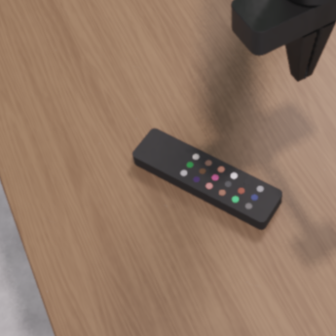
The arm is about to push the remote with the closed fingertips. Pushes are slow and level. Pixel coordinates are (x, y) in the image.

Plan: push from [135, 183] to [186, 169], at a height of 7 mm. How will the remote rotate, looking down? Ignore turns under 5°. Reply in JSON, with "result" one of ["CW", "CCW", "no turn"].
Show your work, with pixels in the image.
In the image, it goes mostly right.
The center of mass is at [206, 177].
The push's line passes above the center of mass.
Pushing right, above the center of mass, turns it clockwise.
Answer: {"result": "CW"}
